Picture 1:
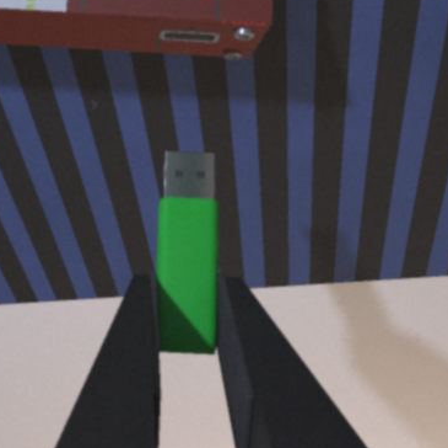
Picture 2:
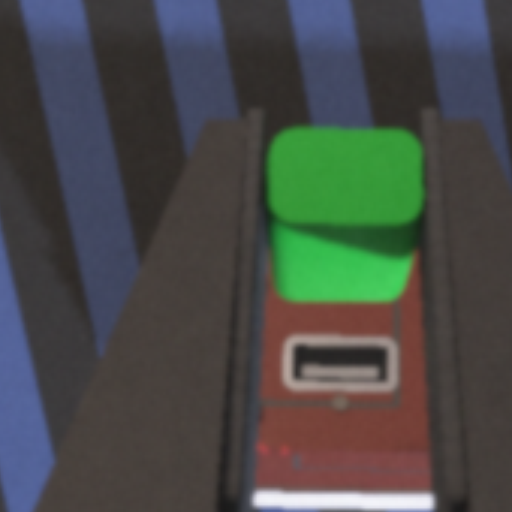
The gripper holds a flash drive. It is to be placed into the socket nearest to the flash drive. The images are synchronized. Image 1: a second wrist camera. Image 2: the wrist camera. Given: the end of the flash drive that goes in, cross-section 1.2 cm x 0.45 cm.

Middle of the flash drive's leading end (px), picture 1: (189, 154)
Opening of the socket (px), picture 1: (189, 36)
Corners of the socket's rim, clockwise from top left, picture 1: (165, 31), (215, 34), (213, 41), (164, 38)
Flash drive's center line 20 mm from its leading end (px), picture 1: (187, 235)
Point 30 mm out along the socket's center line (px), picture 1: (183, 155)
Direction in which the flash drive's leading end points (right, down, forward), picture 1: [0.05, -0.96, 0.29]
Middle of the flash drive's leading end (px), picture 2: (336, 282)
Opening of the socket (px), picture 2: (340, 363)
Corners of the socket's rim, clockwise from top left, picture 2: (292, 343), (388, 345), (389, 383), (291, 381)
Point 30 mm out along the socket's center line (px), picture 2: (348, 280)
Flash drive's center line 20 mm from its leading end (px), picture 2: (340, 243)
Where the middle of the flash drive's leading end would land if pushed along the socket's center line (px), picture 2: (330, 364)
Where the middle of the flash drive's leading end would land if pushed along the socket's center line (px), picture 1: (194, 36)
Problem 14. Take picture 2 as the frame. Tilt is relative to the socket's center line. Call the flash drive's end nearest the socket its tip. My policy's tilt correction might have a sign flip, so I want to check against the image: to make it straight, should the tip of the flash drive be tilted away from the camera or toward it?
The tip should be tilted toward the camera.
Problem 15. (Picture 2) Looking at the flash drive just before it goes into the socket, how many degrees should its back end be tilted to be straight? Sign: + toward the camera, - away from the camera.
-10°
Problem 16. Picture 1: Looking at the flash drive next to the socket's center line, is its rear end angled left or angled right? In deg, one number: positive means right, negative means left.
1
